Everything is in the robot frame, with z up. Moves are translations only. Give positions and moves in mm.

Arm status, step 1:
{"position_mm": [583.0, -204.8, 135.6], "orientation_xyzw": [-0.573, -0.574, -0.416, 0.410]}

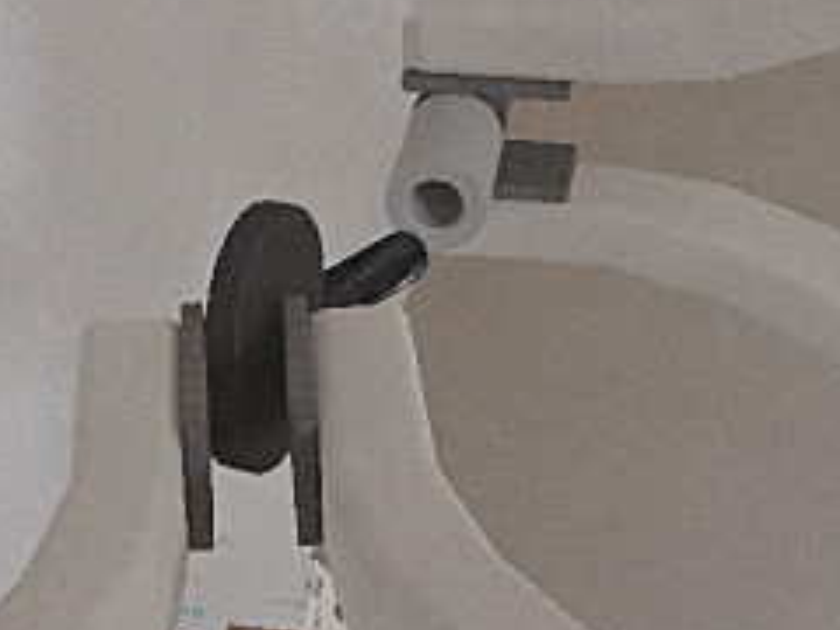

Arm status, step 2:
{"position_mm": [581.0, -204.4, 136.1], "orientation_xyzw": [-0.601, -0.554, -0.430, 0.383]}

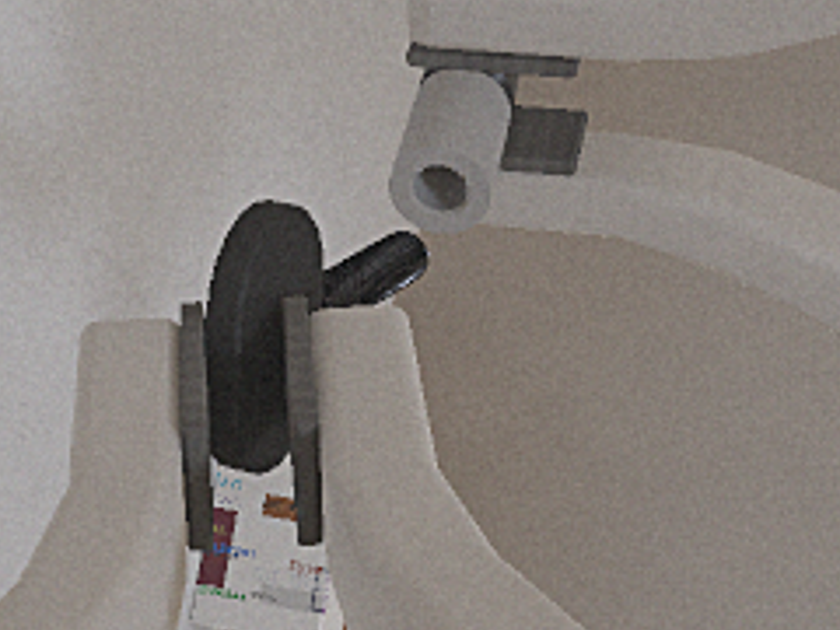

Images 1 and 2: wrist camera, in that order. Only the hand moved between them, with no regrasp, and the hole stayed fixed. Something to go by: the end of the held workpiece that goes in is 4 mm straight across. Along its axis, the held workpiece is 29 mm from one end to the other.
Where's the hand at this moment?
[581.0, -204.4, 136.1]

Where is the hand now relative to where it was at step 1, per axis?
[-2.0, 0.4, 0.5]
